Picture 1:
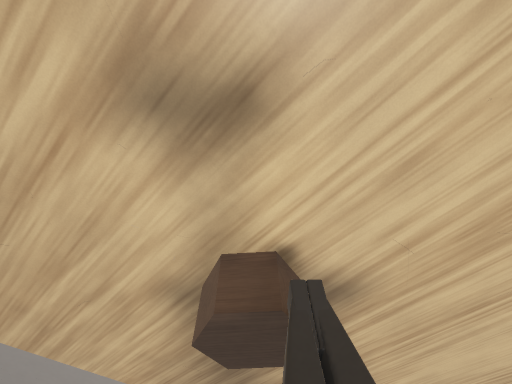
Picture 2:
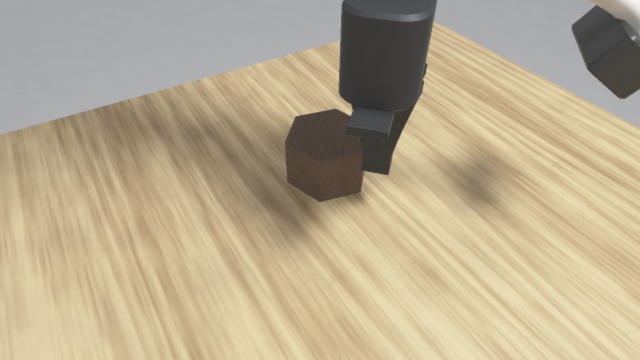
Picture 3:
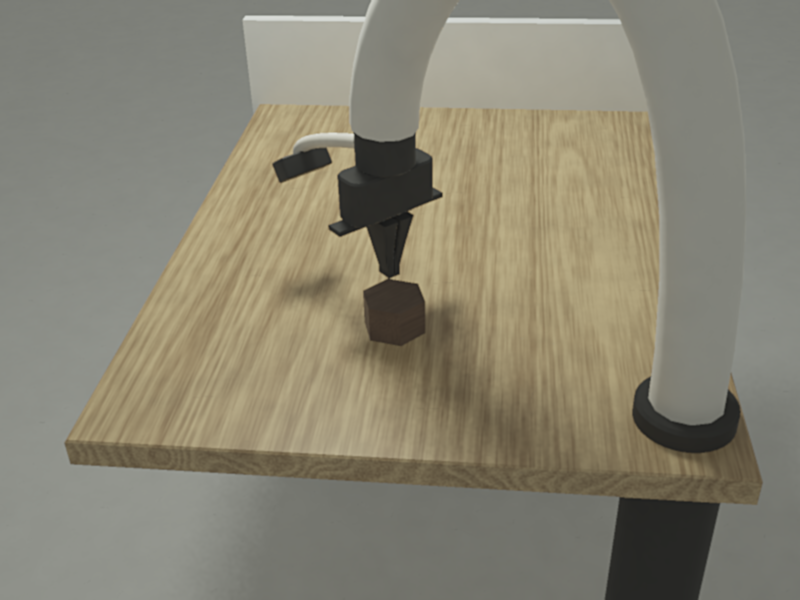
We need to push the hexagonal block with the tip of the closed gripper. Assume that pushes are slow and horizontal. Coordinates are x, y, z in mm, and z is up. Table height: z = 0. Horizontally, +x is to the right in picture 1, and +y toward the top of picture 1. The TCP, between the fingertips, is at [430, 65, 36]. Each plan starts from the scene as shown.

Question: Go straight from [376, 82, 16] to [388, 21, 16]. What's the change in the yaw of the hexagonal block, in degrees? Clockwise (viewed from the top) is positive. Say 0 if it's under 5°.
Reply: -35

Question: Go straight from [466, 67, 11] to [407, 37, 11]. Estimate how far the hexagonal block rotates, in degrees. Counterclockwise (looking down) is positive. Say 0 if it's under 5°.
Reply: 18

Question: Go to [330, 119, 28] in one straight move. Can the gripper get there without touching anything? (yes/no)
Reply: yes

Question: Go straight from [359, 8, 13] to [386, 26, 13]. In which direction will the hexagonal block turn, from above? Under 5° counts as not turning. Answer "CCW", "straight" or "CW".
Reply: CW

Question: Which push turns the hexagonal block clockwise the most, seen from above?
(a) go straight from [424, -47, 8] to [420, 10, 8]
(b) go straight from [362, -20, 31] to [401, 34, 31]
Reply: (b)

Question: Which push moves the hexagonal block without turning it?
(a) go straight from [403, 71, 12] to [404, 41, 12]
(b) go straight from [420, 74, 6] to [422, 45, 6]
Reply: (a)

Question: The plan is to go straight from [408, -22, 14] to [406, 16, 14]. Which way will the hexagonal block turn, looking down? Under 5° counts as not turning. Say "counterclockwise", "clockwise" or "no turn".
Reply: no turn

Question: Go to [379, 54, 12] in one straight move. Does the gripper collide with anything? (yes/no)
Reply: yes

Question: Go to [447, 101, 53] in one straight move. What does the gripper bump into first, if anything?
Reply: Nothing

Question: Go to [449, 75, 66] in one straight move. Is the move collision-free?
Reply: Yes
